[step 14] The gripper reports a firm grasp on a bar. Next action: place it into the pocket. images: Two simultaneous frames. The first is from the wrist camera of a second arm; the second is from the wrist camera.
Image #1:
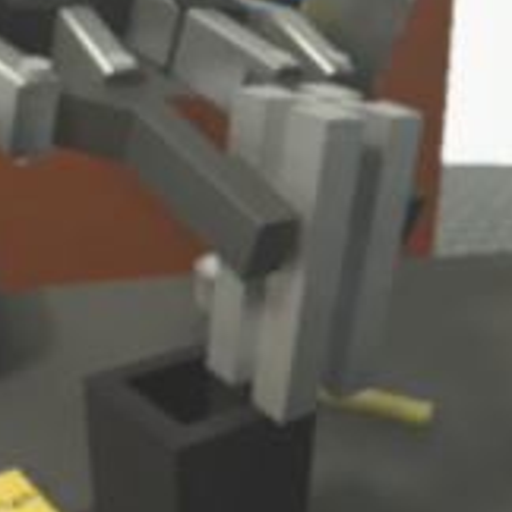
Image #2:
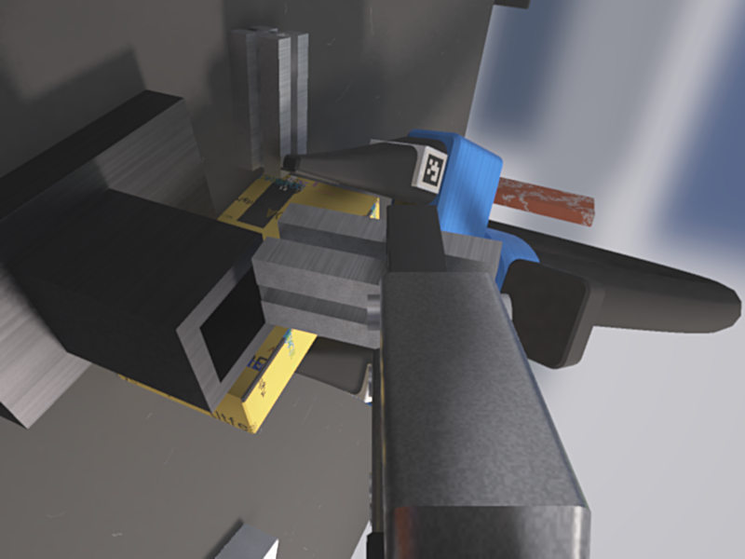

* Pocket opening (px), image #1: (197, 386)
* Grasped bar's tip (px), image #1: (287, 377)
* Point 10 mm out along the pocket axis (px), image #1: (198, 336)
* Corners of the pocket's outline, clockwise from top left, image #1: (120, 380), (209, 352), (277, 392), (183, 427)
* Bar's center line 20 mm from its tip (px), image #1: (304, 272)
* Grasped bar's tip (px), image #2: (278, 262)
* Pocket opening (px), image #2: (236, 324)
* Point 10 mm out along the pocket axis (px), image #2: (274, 337)
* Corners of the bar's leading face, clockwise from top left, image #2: (290, 202), (299, 265), (265, 322), (251, 258)
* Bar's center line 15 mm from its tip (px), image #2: (339, 275)
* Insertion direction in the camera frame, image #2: [-0.92, -0.28, 0.27]
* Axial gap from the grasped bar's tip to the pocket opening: 4.5 mm
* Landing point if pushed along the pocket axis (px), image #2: (261, 257)
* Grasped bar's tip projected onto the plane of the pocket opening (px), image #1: (286, 400)
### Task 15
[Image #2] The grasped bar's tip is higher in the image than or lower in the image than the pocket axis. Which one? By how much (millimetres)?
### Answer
16.3 mm higher
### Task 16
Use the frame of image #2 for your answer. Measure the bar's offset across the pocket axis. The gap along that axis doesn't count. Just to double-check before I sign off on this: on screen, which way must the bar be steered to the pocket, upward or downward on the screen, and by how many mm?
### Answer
Downward, 16.3 mm
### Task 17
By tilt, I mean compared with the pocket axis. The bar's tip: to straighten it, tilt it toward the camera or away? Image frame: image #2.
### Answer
Away, by 4°.
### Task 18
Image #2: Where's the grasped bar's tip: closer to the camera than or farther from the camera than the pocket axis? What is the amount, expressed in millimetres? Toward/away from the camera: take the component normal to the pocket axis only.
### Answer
0.3 mm farther
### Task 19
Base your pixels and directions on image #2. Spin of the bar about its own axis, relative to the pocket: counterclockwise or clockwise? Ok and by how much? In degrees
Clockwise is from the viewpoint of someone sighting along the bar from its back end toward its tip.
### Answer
1° clockwise
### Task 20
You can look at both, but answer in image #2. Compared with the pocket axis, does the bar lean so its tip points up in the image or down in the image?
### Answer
Down
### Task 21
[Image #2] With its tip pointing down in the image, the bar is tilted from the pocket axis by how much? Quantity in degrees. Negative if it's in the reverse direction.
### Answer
+5
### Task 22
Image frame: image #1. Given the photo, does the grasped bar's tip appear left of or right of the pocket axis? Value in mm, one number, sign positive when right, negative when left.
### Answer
+15.8
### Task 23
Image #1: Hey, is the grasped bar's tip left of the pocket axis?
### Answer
No
